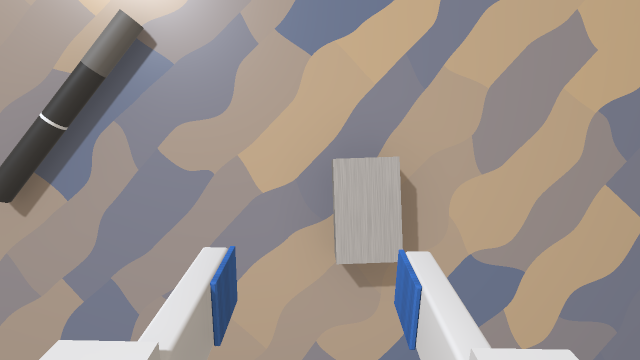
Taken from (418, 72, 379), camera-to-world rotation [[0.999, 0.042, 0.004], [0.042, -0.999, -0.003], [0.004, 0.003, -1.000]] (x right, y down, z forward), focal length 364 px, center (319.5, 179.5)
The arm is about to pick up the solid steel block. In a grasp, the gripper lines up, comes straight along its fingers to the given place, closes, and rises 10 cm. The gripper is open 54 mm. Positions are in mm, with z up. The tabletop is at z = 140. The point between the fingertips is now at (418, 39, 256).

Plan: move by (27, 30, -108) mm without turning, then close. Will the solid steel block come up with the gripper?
Yes

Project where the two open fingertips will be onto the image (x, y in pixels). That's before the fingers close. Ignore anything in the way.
(320, 183) and (404, 184)

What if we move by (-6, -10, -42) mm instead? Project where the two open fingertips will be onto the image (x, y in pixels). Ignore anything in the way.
(243, 270) and (362, 272)
